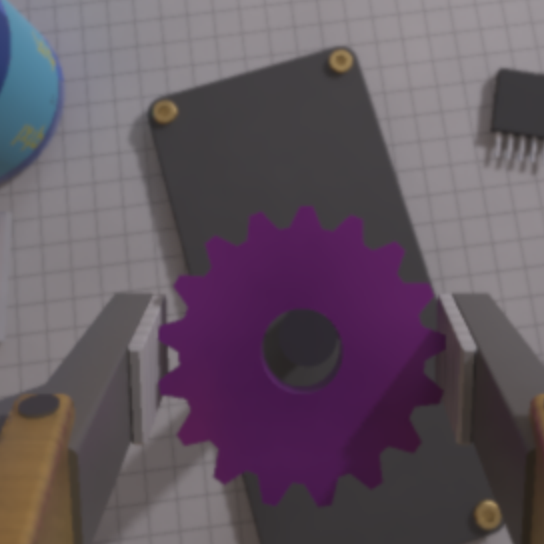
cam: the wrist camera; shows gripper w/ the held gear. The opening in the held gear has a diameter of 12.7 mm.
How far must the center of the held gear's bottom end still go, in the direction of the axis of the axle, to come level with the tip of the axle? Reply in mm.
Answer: Unclear when looking along the axis: probably 28 to 46 mm. A look from the side would help.
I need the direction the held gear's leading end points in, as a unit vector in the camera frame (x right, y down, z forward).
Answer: [-0.01, 0.21, 0.98]
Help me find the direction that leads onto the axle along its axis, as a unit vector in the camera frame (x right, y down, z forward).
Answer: [0.00, 0.21, 0.98]
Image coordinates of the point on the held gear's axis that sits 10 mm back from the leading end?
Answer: (301,350)
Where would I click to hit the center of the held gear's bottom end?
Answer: (301,346)
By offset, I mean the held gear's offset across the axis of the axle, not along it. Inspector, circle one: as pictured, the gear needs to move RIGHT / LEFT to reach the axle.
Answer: Right
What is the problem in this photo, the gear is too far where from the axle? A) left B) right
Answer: A
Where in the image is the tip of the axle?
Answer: (308,336)
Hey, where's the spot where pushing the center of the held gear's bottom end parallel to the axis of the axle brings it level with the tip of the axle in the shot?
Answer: (301,336)
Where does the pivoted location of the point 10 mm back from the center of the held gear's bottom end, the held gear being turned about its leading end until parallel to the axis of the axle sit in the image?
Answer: (301,350)
